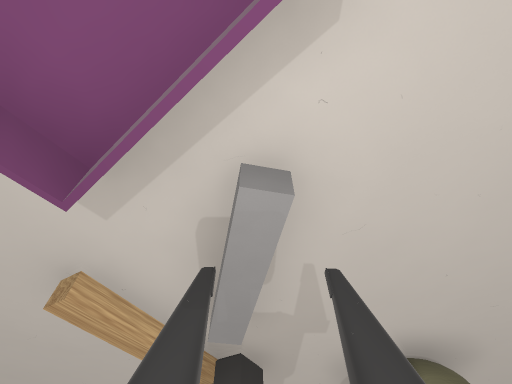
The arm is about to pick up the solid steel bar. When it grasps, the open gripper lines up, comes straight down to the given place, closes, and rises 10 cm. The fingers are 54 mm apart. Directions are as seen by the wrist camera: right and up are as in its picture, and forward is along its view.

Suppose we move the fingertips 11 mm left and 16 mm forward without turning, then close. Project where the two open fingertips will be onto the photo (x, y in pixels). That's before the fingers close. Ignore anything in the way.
(199, 261) and (297, 263)

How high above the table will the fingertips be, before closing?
24 mm

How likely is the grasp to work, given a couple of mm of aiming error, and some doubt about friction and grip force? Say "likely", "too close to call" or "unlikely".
unlikely

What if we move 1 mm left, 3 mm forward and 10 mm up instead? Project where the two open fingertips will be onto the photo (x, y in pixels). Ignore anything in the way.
(214, 246) and (321, 248)

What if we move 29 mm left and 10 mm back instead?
(150, 274) and (268, 276)

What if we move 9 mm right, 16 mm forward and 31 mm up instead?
(235, 204) and (333, 206)

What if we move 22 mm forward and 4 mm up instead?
(221, 252) and (315, 253)

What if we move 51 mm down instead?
(215, 371) and (324, 372)
